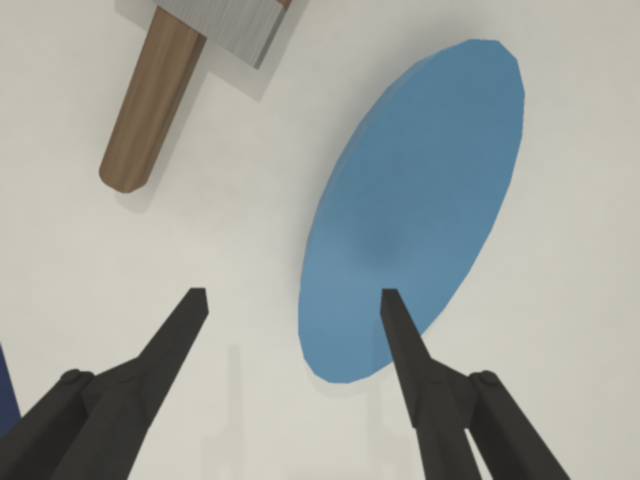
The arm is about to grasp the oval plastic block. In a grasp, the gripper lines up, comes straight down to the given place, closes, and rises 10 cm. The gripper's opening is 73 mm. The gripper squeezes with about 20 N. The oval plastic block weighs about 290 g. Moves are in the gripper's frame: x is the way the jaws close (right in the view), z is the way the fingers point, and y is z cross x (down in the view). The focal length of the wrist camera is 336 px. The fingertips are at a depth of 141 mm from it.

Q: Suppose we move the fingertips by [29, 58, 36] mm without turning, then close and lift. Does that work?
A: No.

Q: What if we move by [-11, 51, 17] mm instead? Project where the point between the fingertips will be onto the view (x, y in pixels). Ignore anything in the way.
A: [277, 365]

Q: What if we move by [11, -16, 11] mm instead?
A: [321, 255]

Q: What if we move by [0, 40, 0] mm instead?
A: [296, 374]
